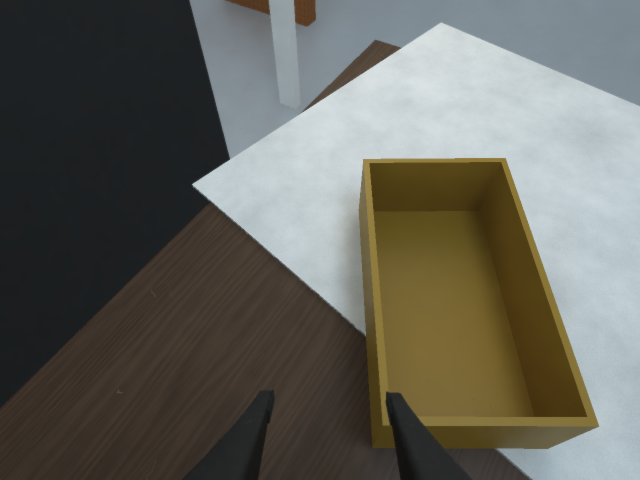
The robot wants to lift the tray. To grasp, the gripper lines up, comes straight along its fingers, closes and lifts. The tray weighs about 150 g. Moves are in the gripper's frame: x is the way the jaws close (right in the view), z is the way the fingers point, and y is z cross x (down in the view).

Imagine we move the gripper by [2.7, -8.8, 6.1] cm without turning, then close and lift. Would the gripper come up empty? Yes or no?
Yes

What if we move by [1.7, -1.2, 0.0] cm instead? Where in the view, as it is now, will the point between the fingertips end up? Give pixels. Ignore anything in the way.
[371, 372]

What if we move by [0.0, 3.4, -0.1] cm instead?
[329, 464]

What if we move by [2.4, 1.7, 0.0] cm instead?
[386, 430]

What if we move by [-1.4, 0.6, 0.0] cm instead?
[296, 407]

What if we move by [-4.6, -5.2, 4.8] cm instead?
[240, 245]

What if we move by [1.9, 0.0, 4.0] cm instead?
[368, 349]

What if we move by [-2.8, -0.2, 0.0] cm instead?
[264, 390]
